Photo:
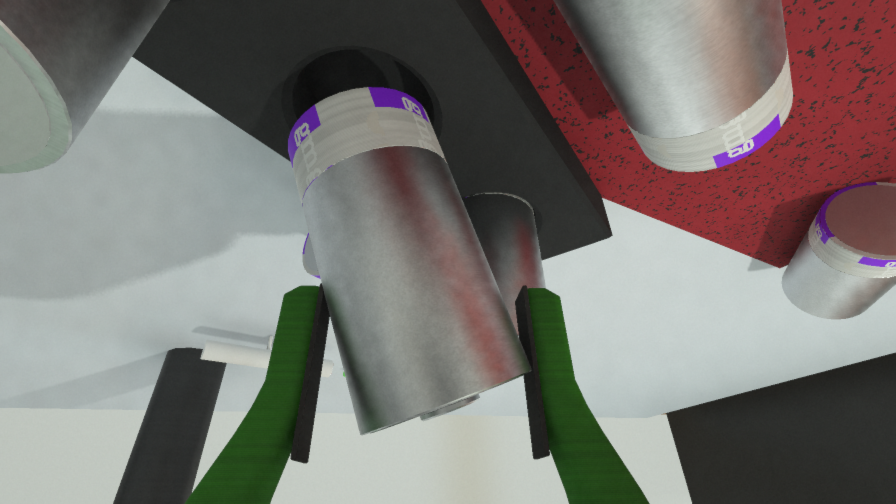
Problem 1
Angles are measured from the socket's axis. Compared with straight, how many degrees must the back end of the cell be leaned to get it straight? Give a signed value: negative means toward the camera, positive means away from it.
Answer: -6°
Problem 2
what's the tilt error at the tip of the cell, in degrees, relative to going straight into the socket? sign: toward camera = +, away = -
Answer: +6°
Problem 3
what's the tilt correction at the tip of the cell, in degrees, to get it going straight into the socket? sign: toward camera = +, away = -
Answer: -6°
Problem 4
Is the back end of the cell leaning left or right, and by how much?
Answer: Right, 21°
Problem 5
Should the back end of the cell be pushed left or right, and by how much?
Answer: Left, 21°
